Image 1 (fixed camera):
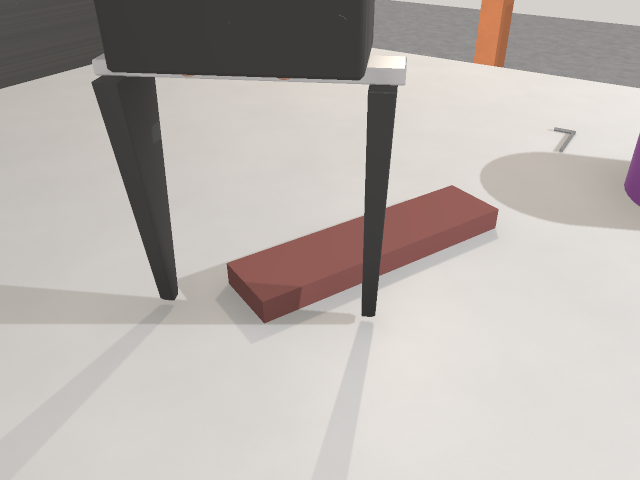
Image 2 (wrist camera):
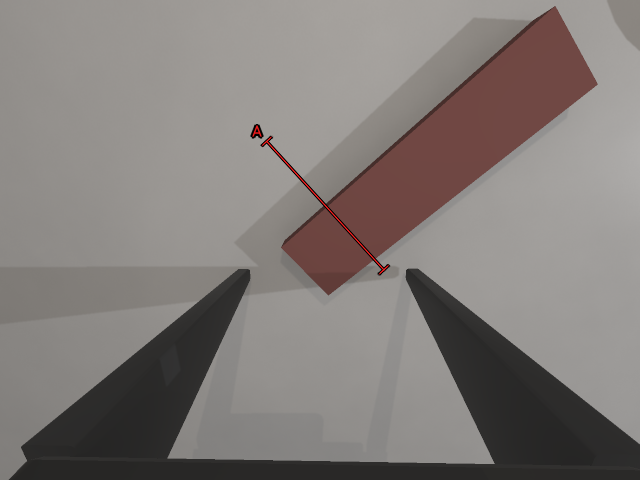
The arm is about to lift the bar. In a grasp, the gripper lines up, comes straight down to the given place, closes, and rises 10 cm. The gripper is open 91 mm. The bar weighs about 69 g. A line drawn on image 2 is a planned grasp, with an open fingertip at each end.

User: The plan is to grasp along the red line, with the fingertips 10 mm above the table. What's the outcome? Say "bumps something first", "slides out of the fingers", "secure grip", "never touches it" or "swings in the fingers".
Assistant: secure grip
